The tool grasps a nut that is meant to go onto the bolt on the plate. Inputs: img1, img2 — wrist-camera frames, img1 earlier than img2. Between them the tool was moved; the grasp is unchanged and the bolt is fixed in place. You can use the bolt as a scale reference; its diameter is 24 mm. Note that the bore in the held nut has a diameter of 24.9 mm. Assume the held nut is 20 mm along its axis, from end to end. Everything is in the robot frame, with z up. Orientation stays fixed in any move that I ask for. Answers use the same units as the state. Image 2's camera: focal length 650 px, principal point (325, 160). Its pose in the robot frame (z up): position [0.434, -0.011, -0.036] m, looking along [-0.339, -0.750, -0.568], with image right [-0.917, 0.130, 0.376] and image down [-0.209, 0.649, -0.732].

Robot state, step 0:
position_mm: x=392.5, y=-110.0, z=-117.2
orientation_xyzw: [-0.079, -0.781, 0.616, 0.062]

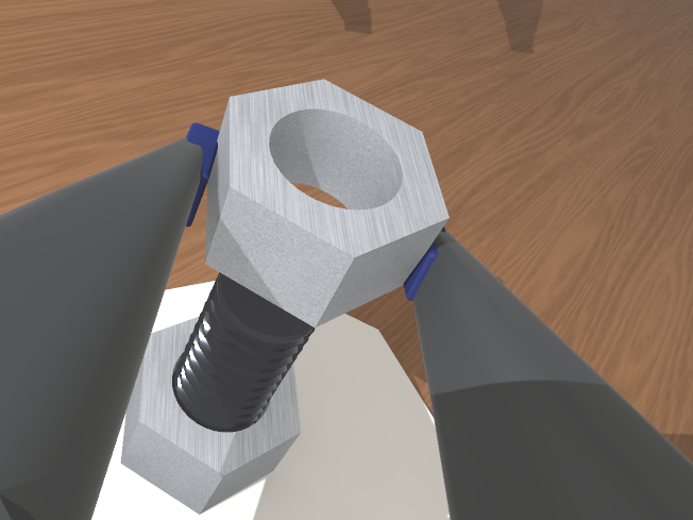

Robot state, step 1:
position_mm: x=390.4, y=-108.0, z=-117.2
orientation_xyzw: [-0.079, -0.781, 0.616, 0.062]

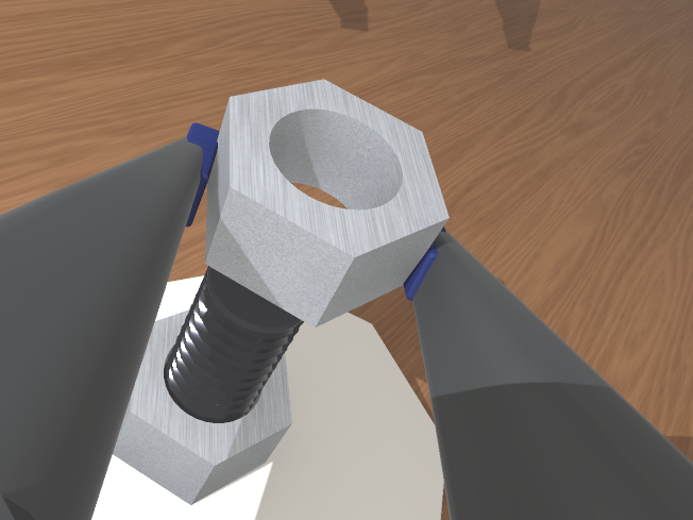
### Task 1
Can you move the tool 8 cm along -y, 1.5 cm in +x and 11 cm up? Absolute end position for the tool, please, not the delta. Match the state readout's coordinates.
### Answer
x=405.4, y=-188.0, z=-7.2
